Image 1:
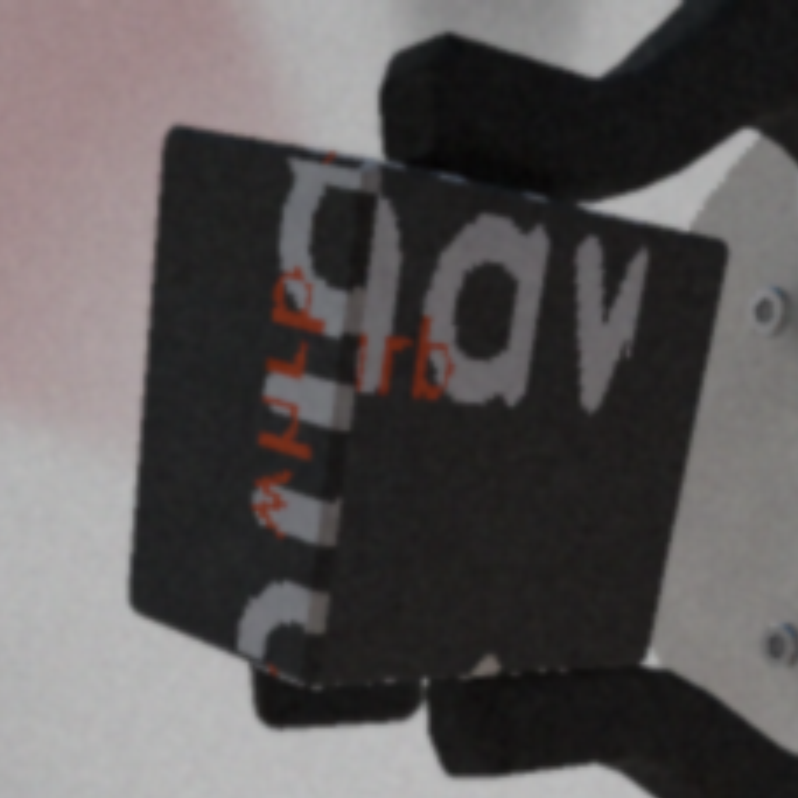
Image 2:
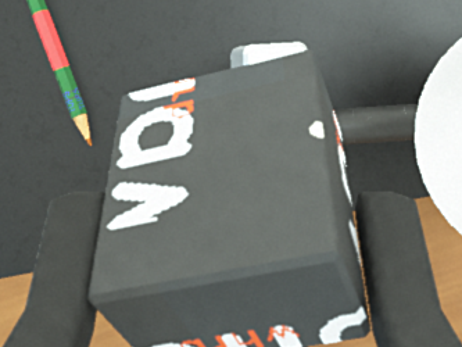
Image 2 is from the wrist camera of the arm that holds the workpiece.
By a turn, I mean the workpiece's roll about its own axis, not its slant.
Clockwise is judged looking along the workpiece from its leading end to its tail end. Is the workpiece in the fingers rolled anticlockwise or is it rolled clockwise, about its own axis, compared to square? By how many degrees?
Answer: clockwise, 18°
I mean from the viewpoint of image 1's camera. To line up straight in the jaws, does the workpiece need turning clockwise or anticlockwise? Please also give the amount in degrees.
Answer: anticlockwise, 18°
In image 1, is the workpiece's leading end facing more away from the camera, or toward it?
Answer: toward
